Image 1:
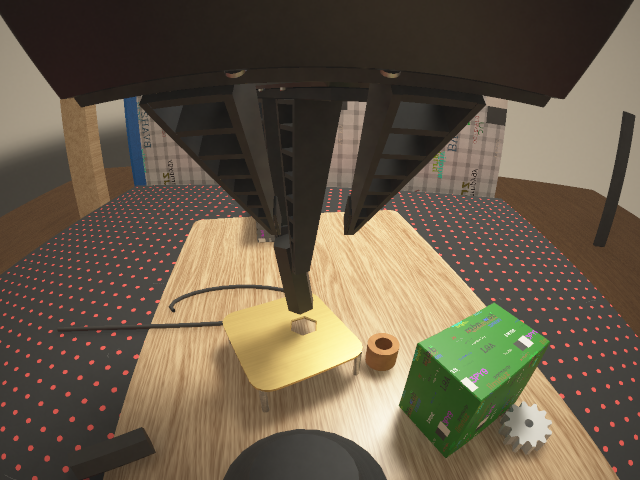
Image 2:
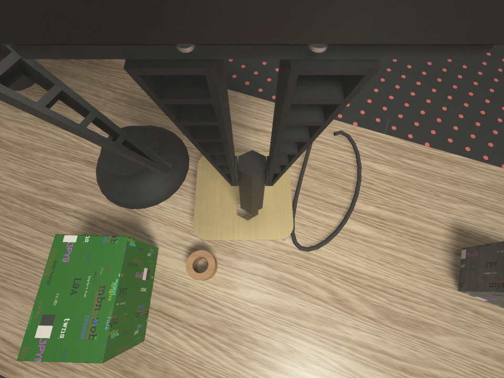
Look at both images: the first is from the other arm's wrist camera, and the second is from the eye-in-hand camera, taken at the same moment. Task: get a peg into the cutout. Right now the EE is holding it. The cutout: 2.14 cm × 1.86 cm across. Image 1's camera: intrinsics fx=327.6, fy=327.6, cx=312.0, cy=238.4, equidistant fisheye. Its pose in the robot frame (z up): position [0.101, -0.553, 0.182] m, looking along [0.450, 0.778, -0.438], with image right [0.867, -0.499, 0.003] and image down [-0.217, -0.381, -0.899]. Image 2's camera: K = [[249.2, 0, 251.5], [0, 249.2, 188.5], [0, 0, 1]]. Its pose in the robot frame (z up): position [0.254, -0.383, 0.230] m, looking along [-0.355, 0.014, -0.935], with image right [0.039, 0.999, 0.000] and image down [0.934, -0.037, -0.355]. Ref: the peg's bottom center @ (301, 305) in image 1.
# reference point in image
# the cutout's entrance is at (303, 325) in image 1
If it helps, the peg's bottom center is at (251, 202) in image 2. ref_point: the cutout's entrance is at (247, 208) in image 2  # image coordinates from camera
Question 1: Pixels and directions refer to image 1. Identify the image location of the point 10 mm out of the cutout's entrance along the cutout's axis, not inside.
(303, 315)
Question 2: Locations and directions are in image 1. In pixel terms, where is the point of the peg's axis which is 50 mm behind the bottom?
(289, 248)
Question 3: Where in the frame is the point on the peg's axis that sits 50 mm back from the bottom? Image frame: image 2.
(252, 168)
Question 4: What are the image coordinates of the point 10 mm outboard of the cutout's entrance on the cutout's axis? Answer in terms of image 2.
(247, 204)
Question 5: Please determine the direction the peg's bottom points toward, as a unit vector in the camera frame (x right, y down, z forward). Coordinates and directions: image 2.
[-0.01, 0.49, 0.87]
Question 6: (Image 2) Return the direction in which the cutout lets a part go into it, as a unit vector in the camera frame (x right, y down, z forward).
[0.00, 0.35, 0.93]
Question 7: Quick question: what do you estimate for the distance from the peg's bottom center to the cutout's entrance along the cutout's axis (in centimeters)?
1.7 cm
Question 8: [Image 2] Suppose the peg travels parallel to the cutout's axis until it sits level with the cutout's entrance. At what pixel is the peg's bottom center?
(251, 208)
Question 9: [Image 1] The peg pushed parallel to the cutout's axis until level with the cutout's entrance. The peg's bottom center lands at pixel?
(301, 322)
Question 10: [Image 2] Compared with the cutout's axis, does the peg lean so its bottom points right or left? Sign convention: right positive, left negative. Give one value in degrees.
-1
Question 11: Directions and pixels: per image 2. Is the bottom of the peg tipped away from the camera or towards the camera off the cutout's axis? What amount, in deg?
towards, 9°
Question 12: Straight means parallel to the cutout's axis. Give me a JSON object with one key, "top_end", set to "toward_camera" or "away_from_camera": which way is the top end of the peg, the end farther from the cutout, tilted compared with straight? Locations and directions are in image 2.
{"top_end": "away_from_camera"}
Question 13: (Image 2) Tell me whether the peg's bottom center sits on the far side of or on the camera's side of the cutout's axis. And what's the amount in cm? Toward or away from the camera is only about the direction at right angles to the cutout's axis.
0.0 cm
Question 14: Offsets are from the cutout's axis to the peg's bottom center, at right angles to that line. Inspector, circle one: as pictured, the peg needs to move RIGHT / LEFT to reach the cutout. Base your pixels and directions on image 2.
Left
